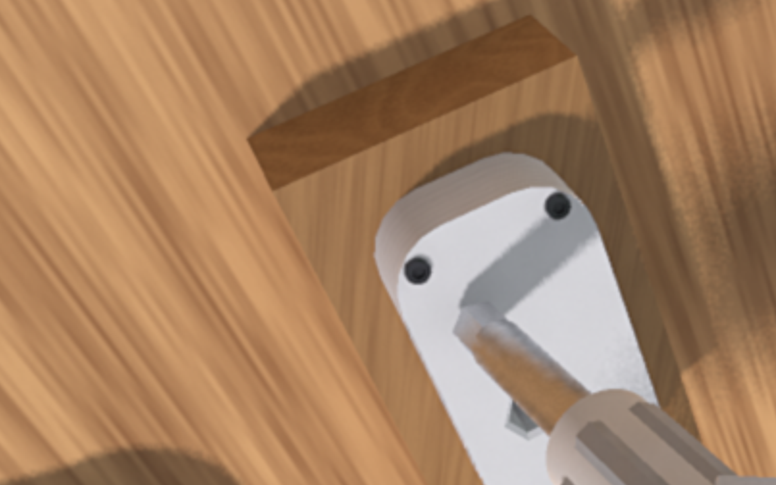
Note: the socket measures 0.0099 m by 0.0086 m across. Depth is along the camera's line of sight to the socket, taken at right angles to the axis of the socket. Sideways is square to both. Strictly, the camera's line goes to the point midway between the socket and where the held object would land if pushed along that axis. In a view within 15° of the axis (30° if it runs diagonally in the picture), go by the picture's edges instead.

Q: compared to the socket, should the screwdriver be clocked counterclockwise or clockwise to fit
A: counterclockwise
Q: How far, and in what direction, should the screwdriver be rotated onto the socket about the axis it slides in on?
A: 17 degrees counterclockwise
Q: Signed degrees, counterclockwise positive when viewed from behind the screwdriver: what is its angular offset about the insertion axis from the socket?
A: -17
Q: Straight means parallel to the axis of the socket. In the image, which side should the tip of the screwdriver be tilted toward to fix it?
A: Right
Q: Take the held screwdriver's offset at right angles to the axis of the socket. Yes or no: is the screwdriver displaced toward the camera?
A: Yes
